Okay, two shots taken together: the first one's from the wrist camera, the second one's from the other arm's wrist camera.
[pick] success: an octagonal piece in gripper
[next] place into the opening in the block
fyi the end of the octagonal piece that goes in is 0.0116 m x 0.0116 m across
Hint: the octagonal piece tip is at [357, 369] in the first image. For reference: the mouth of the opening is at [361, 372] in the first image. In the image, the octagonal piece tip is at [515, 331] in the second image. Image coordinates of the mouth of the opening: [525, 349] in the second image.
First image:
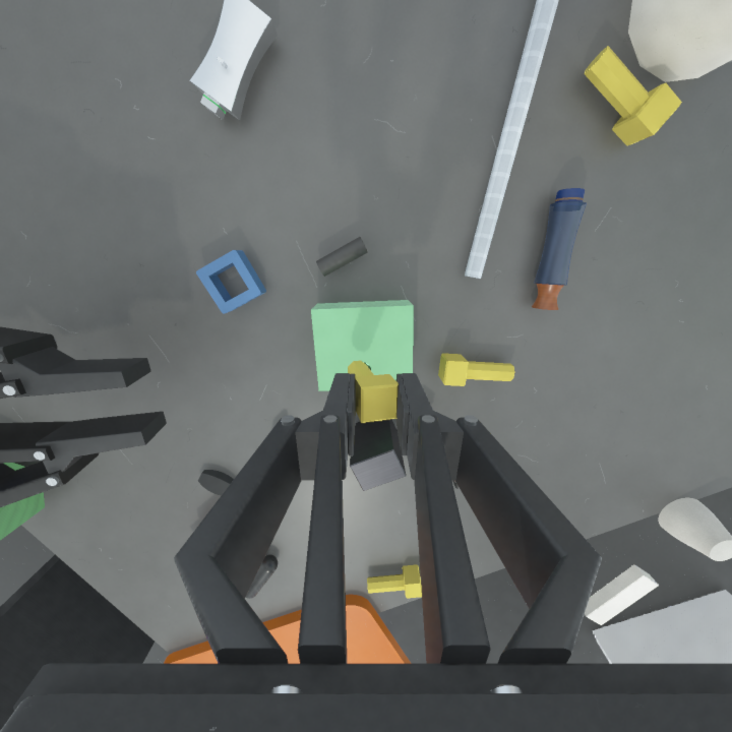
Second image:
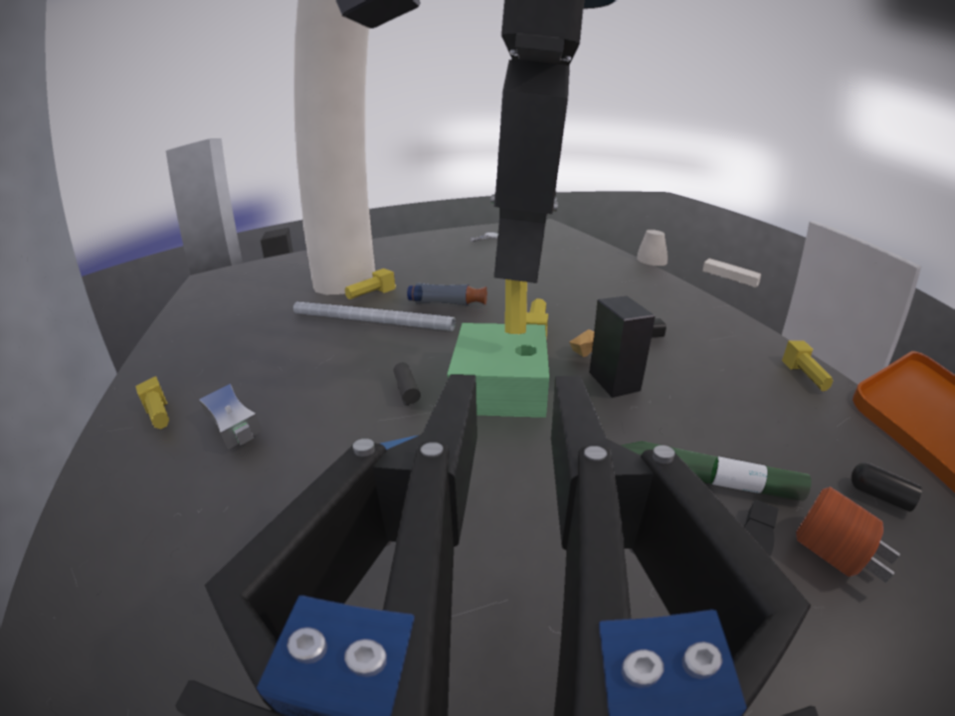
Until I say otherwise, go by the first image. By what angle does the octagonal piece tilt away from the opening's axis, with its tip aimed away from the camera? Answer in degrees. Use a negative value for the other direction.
1
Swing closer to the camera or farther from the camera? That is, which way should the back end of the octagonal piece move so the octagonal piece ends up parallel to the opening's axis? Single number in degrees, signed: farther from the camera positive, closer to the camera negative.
1
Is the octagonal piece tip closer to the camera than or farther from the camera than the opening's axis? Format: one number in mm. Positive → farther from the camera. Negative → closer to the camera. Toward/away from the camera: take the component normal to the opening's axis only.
-6
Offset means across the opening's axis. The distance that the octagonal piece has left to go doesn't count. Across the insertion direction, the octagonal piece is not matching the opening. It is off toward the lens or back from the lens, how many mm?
Toward the lens, 6 mm.
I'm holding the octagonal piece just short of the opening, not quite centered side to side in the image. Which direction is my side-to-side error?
Leftward.
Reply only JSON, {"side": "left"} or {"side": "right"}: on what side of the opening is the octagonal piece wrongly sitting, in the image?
{"side": "left"}
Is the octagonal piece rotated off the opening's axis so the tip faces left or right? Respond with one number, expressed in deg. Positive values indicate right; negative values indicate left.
-14
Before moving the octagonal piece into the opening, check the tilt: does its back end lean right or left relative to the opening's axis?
Right
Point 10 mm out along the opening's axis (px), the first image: [361, 377]
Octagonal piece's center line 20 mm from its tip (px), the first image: [365, 381]
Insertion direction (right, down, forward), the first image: [0.00, -0.33, 0.94]
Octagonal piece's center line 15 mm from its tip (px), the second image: [516, 305]
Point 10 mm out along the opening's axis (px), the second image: [526, 334]
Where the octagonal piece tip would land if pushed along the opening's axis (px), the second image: [515, 351]
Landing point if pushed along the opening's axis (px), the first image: [357, 363]
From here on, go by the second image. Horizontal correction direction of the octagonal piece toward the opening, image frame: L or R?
R
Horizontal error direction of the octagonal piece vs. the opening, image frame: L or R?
L
